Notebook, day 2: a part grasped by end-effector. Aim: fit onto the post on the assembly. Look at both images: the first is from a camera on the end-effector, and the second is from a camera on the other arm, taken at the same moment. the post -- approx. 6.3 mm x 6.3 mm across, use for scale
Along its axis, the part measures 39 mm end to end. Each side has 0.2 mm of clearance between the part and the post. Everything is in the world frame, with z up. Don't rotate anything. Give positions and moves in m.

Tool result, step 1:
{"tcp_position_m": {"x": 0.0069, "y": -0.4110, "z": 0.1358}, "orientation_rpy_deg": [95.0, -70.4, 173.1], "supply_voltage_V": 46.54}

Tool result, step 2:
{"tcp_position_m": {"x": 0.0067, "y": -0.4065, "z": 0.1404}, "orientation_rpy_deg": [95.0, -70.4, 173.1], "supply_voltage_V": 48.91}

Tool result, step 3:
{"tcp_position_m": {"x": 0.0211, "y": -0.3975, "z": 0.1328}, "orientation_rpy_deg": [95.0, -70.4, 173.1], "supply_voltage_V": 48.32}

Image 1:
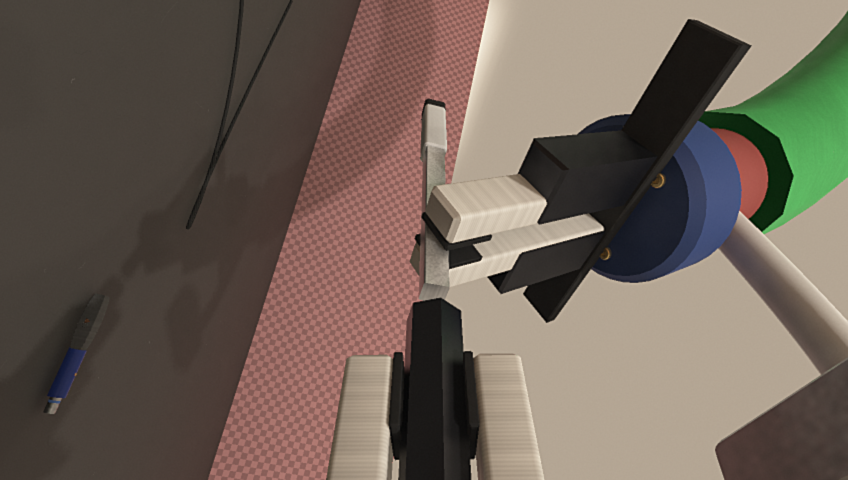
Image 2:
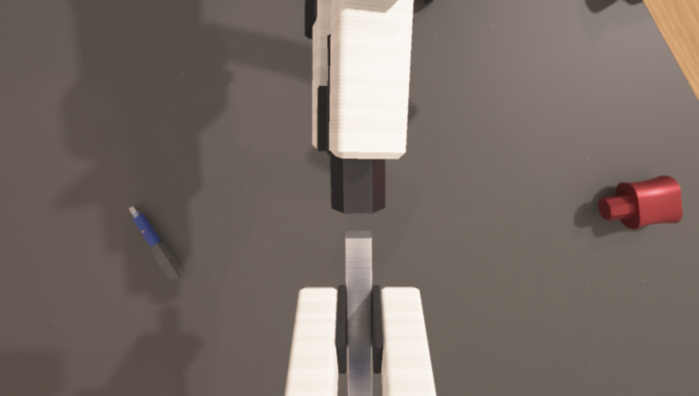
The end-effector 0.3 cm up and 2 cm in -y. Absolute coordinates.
{"x": 0.0211, "y": -0.4175, "z": 0.1358}
